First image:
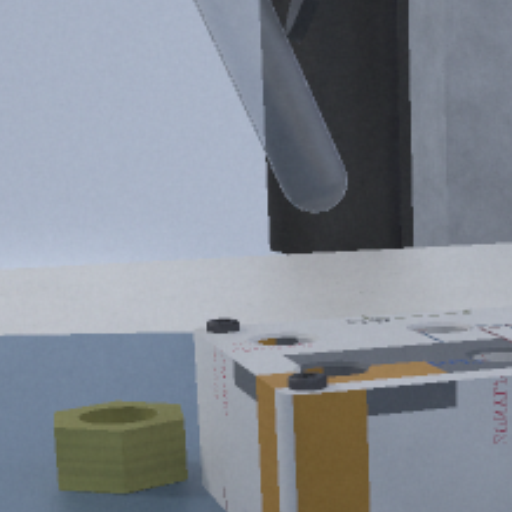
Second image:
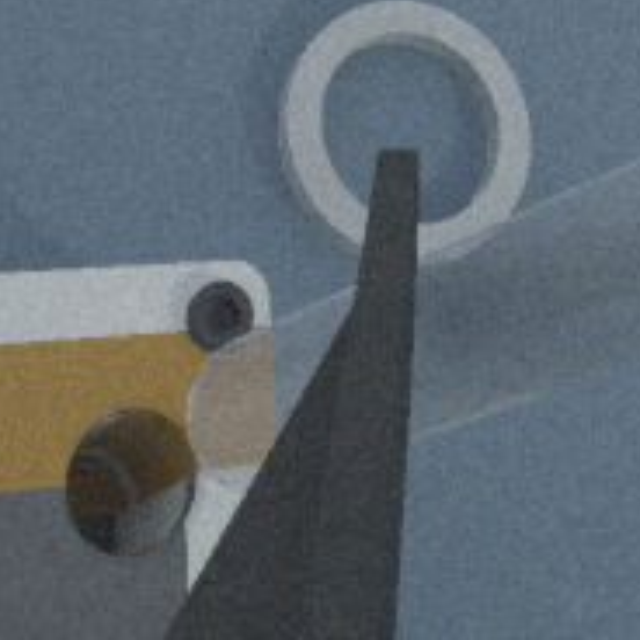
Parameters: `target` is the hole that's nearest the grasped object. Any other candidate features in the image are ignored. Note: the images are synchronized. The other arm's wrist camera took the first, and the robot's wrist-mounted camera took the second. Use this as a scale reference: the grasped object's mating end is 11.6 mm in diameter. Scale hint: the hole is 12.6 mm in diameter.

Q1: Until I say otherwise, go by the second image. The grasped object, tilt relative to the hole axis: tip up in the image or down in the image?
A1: down

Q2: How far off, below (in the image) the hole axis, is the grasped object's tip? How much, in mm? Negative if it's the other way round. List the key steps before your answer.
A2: Tip at (215, 430), hole at (134, 479)
Gap along the axis ≈ 29.2 mm
Pushed straight in, it lands at (135, 480)
Its miss has a component of 0.8 px down in the image
Scale that way ≈ 11.99 px/mm
Offset = 0.8 / 11.99 = 0.1 mm
Answer: 0.1

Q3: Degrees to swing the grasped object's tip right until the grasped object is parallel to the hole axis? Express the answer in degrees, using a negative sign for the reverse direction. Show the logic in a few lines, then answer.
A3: Tip at (215, 430)
30 mm back along its center line: (476, 324)
If it were straight, that would be at (330, 359)
The difference has a component of 157.9 px right
At about 13.46 px/mm, that's 157.9 / 13.46 = 11.7 mm
Its tail end leans asin(11.7 / 30) = 23° that way, so its tip points left
Answer: 23

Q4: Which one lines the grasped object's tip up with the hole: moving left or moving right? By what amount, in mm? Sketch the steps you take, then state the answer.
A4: Tip at (215, 430), hole at (134, 479)
Gap along the axis ≈ 29.2 mm
Pushed straight in, it lands at (135, 480)
Its miss has a component of 1.3 px right
Scale that way ≈ 10.47 px/mm
Offset = 1.3 / 10.47 = 0.1 mm
Answer: left, 0.1 mm
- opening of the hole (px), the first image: (333, 368)
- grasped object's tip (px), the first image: (327, 208)
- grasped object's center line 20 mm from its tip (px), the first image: (279, 103)
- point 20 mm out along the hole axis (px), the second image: (186, 446)
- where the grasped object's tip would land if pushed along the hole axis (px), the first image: (332, 368)

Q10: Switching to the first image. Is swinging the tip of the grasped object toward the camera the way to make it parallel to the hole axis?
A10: yes

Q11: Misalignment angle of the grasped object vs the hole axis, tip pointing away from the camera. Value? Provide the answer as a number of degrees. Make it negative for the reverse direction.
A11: 11
